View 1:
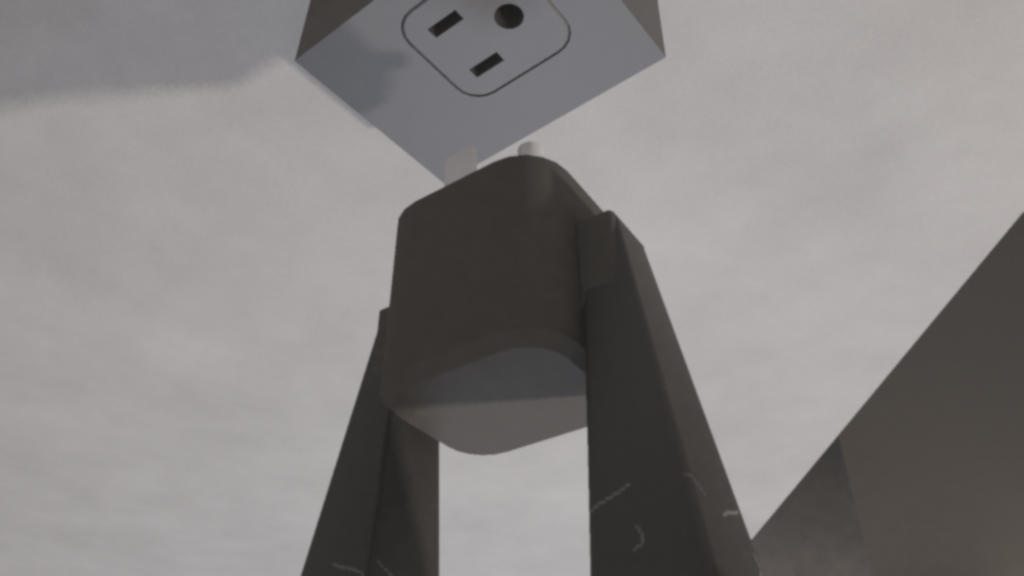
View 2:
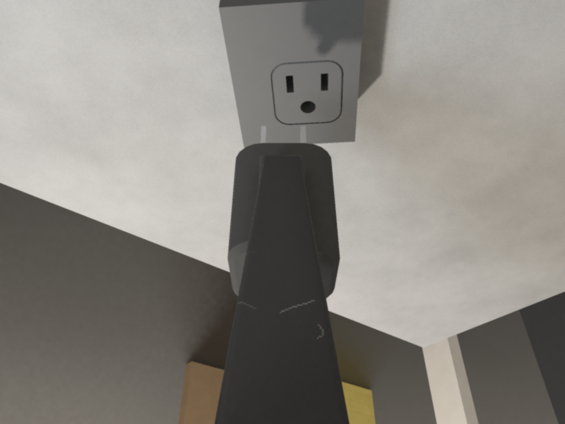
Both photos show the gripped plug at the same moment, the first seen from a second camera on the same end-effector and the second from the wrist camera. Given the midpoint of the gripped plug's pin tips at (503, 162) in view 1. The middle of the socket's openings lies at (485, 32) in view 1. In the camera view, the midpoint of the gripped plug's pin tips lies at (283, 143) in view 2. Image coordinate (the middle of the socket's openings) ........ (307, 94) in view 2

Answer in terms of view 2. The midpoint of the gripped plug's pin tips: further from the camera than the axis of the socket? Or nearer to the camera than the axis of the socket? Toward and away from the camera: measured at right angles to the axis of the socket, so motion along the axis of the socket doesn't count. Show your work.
View 2: tip at (283, 143), socket at (307, 94)
View 1: tip at (503, 162), socket at (485, 32)
Let g be the gap along the axis, d the offset away from view 2's camera, and s the offset to the right in view 2
s ≈ -9.1 mm
In view 2 it looks 15.4 mm out along the axis: 0.61 g + 0.79 d + 0.03 s = 15.4
In view 1 it looks 23.2 mm out along the axis: 0.6 g - 0.52 d - 0.61 s = 23.2
Solving: g = 27.9 mm, d = -1.7 mm
Answer: nearer

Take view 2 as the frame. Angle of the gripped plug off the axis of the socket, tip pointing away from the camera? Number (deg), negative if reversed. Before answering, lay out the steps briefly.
Tip at (283, 143)
10 mm back along its center line: (283, 165)
If it were straight, that would be at (283, 165)
The difference has a component of 0.5 px further from the camera
At about 2.18 px/mm, that's 0.5 / 2.18 = 0.2 mm
Its rear end leans asin(0.2 / 10) = 1° that way, so its tip points nearer to the camera
Answer: -1

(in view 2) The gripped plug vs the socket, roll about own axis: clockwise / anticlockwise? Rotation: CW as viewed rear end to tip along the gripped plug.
clockwise

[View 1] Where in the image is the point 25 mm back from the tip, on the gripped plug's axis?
(503, 266)

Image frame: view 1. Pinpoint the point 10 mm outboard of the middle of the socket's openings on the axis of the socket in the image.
(484, 64)

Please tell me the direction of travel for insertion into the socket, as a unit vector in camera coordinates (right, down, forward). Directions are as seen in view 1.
[0.02, -0.80, 0.60]

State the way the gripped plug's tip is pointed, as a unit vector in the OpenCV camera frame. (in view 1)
[0.00, -0.79, 0.61]

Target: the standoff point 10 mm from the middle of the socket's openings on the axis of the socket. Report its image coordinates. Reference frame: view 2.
(308, 111)

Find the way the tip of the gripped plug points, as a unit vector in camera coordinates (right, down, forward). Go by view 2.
[0.00, -0.79, 0.61]

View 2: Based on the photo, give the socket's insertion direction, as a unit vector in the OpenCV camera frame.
[0.00, -0.78, 0.63]

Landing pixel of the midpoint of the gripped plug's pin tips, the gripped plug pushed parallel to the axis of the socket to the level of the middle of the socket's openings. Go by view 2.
(283, 91)

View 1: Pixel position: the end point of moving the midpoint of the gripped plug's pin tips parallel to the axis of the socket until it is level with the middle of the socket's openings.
(506, 65)
